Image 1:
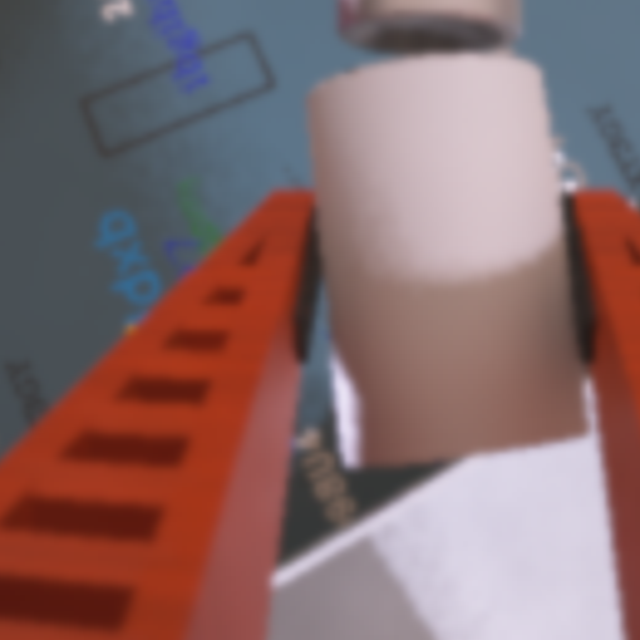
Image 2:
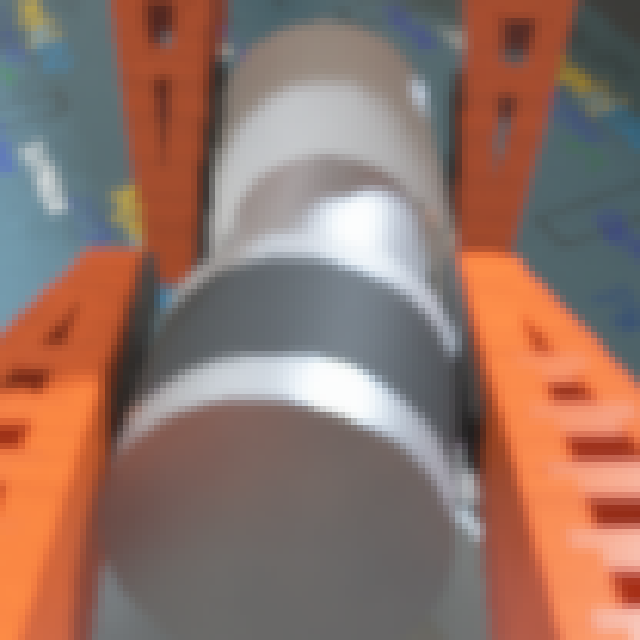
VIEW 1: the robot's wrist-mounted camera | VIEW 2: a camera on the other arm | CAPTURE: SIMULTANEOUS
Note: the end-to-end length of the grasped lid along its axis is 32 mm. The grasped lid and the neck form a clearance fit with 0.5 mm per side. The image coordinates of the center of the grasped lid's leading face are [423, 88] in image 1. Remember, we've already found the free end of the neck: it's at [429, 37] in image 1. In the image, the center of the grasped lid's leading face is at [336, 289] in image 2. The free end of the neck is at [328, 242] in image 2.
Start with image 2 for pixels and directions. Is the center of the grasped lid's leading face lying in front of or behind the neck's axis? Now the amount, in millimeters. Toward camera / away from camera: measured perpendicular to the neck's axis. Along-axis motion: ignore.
behind, 5.9 mm
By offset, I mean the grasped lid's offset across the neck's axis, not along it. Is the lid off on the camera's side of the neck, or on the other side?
the other side
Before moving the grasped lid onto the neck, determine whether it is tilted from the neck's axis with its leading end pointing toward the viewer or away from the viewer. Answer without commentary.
away
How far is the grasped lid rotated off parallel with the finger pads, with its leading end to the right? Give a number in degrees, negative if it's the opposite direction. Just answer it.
7
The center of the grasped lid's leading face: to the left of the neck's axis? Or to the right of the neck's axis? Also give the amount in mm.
right, 1.3 mm
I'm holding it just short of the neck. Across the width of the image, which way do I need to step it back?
To the left.
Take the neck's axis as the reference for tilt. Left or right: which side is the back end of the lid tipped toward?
Left
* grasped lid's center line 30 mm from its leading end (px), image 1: [465, 427]
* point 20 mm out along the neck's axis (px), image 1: [428, 275]
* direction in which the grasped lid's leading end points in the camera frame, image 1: [-0.12, -0.95, 0.29]
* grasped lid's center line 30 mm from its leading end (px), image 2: [323, 126]
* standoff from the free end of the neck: 3.2 mm
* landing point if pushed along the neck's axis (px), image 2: [333, 308]
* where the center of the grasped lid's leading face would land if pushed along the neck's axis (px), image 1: [423, 53]
